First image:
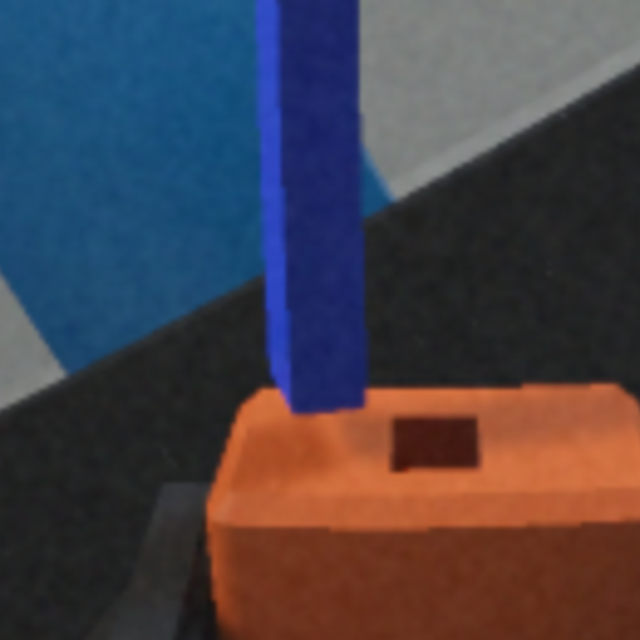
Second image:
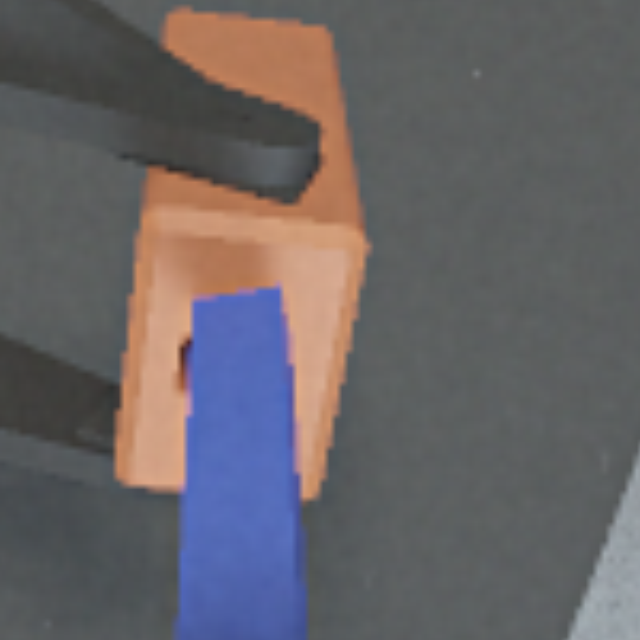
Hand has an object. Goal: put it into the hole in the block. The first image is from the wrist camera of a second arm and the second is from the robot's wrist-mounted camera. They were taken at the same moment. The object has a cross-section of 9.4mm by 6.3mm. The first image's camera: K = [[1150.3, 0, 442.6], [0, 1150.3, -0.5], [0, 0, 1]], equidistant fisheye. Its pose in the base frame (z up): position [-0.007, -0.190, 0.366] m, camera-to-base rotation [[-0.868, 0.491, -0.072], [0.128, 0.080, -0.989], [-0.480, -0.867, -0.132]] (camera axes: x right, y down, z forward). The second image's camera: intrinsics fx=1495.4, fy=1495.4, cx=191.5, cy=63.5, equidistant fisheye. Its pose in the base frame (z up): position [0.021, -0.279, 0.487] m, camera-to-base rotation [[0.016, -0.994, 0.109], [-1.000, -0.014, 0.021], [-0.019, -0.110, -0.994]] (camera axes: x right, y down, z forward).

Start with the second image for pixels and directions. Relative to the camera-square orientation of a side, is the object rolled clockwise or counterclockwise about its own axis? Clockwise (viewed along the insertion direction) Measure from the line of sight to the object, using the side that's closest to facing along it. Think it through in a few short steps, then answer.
Across its tip, its midline runs from [202, 321] to [281, 309]
Square to the camera, that would run from [202, 316] to [282, 315]
So it's rolled about 10° counterclockwise
=> Counterclockwise

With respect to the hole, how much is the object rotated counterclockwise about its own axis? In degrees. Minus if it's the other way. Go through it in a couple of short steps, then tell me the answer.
Across its tip, its midline runs from [202, 321] to [281, 309]
Matched to the hole, that would run from [202, 311] to [281, 319]
So it's rolled about 18° counterclockwise
=> 18

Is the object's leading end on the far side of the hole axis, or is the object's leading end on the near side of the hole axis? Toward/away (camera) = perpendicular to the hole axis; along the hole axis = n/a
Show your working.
The second image: tip at [242, 315], hole at [226, 368]
The first image: tip at [317, 393], hole at [435, 442]
Let g be the gap along the axis, d the offset away from the second image's camera, and s the offset to the right in the second image
s ≈ 1.7 mm
In the second image it looks -5.7 mm out along the axis: 0.56 g + 0.83 d - 0.01 s = -5.7
In the first image it looks 4.2 mm out along the axis: 0.89 g + 0.06 d + 0.45 s = 4.2
Solving: g = 4.5 mm, d = -9.9 mm
=> Near side

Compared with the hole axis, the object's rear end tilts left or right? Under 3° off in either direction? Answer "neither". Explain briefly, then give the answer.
Tip at [242, 315]
30 mm back along its center line: [243, 493]
If it were straight, that would be at [243, 493]
The difference has a component of 0.0 px left
At about 11.34 px/mm, that's 0.0 / 11.34 = 0.0 mm
Its rear end leans asin(0.0 / 30) = 0° that way
=> neither
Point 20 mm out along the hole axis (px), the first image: [433, 221]
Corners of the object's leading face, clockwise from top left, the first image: [276, 378], [336, 371], [361, 409], [296, 417]
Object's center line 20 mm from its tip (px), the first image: [309, 166]
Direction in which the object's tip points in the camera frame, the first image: [0.01, 1.00, 0.08]
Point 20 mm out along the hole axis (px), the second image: [225, 479]
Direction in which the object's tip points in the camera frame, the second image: [0.02, -0.38, 0.93]
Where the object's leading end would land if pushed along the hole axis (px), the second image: [242, 293]
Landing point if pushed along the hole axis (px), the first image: [319, 440]
